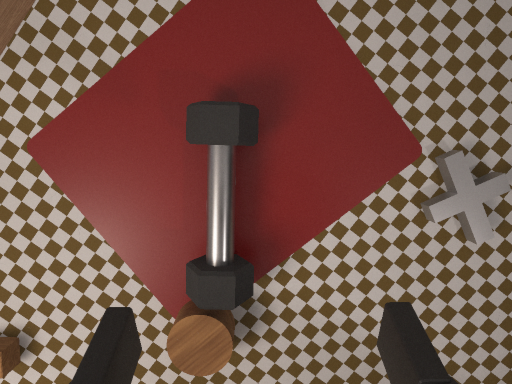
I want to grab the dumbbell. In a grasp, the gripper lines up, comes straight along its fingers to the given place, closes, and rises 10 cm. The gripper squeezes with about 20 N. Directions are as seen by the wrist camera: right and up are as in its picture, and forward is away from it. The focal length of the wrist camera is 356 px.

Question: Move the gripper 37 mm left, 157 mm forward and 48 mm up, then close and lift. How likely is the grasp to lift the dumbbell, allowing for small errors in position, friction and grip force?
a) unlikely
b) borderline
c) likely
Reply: c

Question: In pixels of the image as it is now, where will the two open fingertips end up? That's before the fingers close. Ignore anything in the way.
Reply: (155, 198) and (270, 196)

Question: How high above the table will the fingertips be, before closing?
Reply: 26 mm
